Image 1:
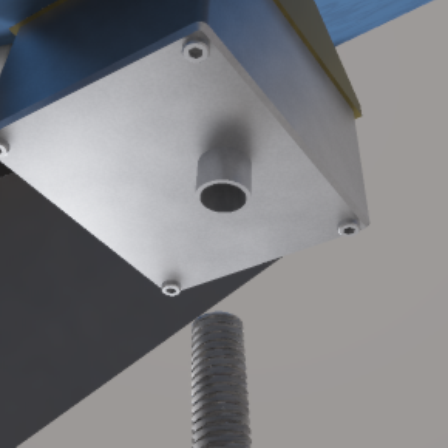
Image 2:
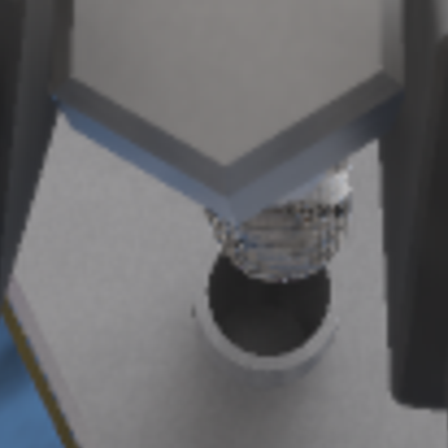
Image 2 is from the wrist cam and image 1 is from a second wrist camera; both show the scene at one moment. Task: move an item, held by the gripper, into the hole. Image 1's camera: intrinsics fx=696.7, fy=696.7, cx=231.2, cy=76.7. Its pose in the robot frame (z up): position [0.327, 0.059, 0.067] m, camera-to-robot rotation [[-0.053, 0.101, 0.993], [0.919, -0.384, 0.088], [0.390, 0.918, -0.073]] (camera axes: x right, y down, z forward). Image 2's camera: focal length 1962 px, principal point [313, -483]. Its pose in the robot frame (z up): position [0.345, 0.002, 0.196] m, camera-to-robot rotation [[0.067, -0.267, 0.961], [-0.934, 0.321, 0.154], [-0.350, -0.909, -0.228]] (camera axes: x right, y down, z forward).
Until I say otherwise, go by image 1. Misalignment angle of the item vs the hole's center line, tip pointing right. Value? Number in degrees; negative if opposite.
-4

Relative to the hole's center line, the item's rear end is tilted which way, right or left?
Right

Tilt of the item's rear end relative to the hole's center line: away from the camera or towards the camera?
Towards

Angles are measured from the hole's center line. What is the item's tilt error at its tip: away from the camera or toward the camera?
The tip is off by 3° away from the camera.
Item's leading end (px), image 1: [217, 325]
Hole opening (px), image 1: [223, 198]
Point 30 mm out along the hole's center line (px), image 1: [218, 301]
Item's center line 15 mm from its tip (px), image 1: [219, 390]
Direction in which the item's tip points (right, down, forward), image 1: [-0.05, -0.62, 0.78]
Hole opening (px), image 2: [269, 290]
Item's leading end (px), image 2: [281, 210]
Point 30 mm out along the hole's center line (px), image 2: [279, 225]
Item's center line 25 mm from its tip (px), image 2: [267, 152]
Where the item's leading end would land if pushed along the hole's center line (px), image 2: [268, 291]
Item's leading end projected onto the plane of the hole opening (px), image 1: [223, 198]

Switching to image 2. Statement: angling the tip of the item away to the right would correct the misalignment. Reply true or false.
false

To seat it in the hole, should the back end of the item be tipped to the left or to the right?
right
